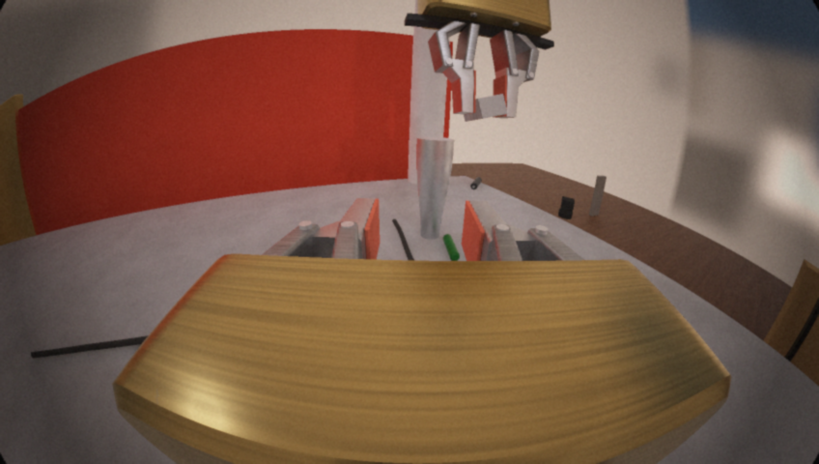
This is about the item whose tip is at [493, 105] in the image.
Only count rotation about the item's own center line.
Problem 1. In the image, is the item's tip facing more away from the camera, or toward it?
Toward
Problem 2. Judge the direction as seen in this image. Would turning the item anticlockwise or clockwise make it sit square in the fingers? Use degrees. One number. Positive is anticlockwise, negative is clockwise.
-16
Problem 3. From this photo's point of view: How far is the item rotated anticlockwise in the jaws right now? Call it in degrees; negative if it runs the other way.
16
